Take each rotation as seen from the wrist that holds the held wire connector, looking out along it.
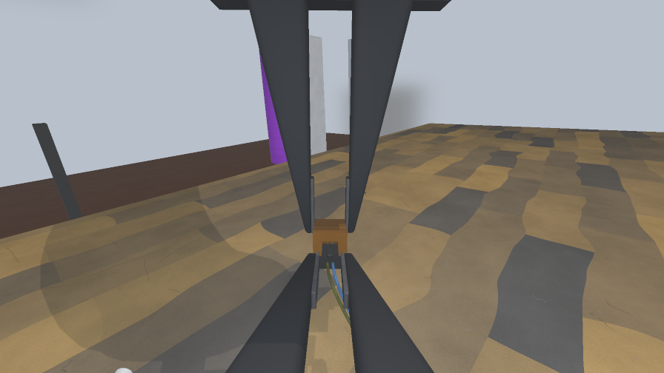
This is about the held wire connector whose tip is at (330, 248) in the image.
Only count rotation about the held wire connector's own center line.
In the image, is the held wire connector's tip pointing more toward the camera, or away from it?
away
